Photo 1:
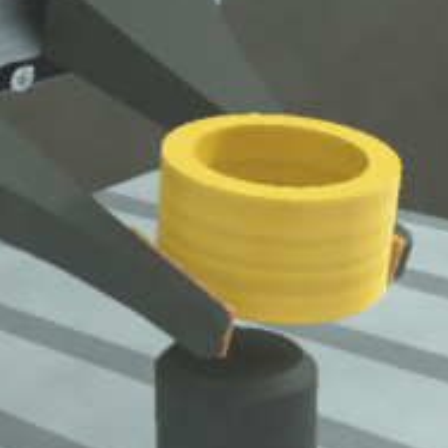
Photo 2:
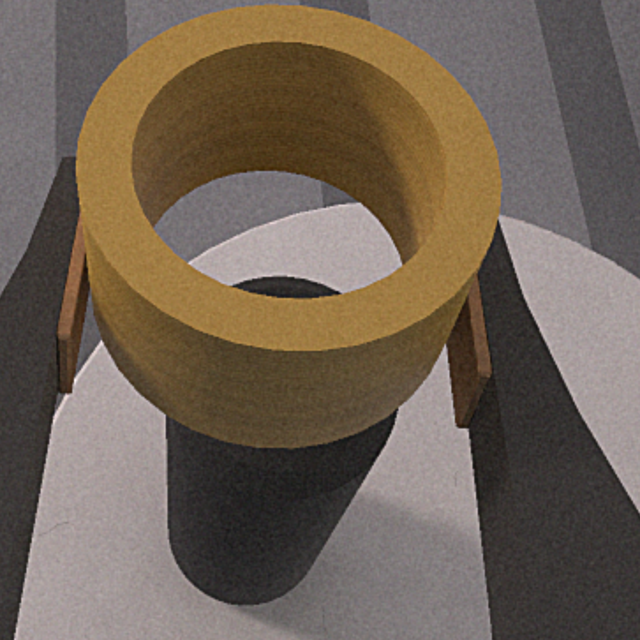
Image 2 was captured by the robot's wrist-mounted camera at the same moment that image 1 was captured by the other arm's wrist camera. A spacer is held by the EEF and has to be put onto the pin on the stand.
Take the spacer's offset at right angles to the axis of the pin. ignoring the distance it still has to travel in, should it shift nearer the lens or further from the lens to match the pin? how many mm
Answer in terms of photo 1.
further from the lens, 1.1 mm

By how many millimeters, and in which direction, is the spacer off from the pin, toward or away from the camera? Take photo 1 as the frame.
1.1 mm toward the camera

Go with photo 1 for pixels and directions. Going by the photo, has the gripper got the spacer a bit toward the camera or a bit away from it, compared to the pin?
A bit toward the camera, 1.1 mm.

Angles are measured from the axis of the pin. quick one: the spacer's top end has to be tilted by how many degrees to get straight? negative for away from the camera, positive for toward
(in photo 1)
-3.8°

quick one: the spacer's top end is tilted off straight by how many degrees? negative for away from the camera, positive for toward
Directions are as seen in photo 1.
+3.8°

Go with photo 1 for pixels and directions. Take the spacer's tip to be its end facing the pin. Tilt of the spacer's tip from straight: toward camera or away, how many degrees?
Away, 3.8°

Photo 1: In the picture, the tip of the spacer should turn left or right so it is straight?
right

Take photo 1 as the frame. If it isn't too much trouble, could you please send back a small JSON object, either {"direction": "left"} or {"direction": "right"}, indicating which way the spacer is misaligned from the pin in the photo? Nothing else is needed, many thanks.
{"direction": "right"}

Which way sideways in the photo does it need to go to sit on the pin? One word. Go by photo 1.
left
